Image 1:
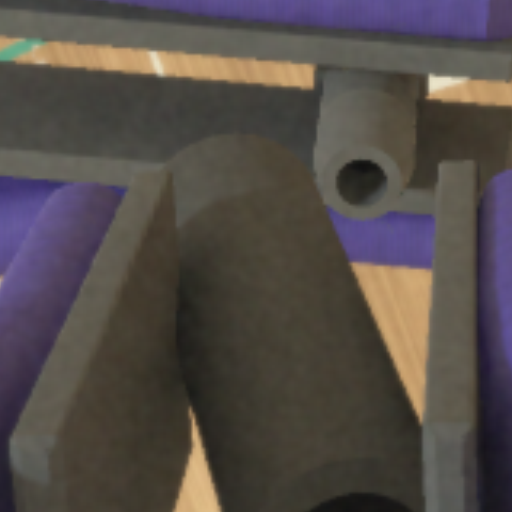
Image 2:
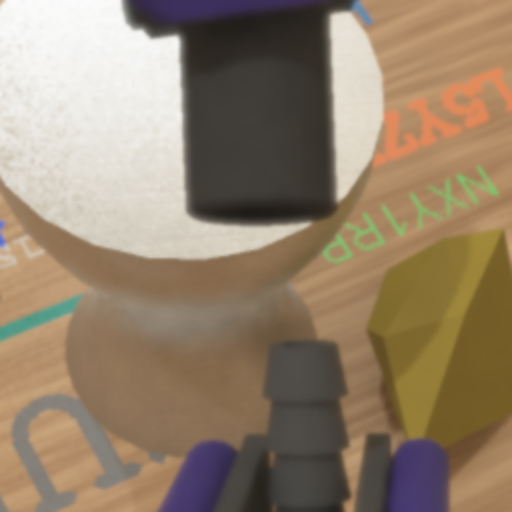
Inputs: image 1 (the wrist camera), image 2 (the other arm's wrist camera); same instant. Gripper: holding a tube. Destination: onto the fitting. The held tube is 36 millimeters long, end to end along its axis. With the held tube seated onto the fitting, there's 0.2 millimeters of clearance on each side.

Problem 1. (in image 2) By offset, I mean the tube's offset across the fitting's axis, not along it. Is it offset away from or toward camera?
Toward

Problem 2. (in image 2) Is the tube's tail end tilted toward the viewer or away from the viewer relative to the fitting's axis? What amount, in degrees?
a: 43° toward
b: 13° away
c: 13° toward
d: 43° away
b

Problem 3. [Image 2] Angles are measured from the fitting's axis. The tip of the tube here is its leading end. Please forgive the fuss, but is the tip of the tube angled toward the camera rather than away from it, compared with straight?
Yes
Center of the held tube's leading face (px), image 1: (231, 214)
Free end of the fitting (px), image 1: (361, 183)
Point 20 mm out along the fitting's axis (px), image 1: (346, 342)
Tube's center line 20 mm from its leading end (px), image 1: (291, 384)
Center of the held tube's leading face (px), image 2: (262, 215)
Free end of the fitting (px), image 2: (303, 344)
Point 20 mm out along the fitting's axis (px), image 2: (292, 40)
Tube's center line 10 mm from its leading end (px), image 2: (256, 55)
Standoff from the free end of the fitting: 9 mm
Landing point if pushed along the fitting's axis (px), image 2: (268, 359)
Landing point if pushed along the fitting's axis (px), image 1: (245, 148)
